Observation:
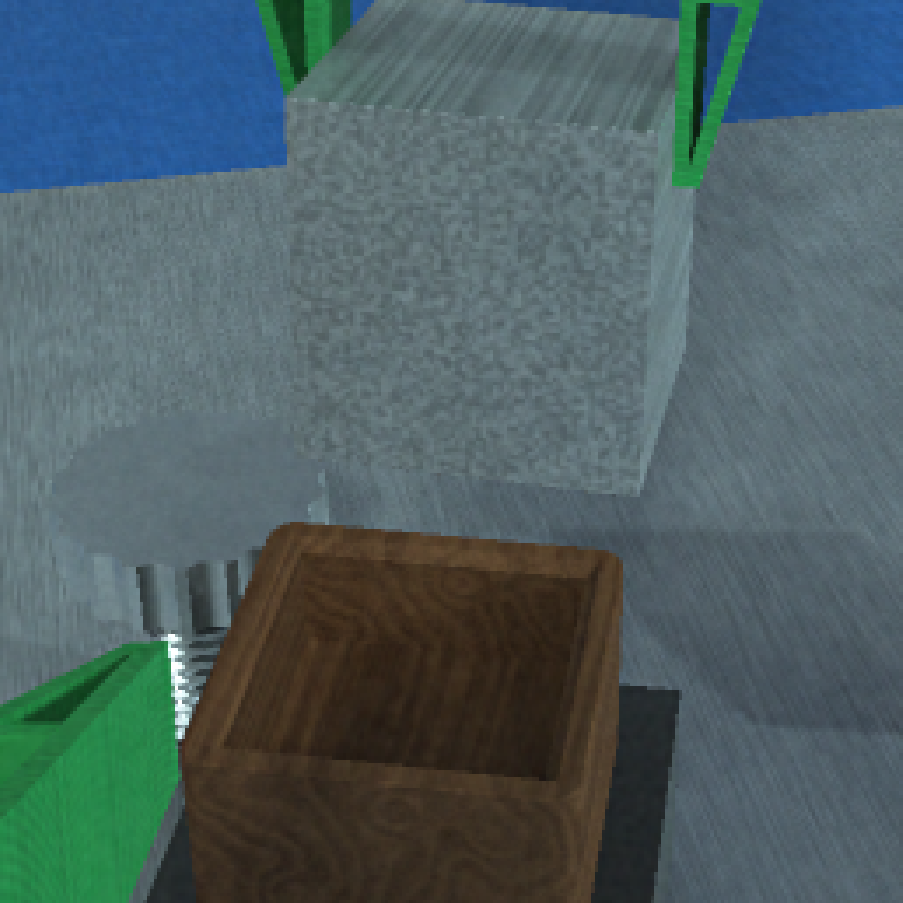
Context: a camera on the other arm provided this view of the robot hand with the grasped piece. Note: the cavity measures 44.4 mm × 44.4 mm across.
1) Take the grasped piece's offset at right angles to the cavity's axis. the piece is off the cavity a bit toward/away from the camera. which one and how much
toward, 3.5 mm
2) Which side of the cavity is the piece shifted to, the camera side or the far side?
The camera side, 3.5 mm.
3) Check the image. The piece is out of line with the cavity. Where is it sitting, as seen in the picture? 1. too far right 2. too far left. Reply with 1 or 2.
1
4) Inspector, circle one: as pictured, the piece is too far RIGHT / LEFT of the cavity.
Right
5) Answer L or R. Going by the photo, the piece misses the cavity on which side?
R
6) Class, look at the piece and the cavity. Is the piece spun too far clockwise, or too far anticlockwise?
clockwise
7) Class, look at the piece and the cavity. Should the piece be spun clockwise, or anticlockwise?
anticlockwise
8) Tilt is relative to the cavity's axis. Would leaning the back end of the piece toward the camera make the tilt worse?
No
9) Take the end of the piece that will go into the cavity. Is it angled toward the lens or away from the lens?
Toward the lens
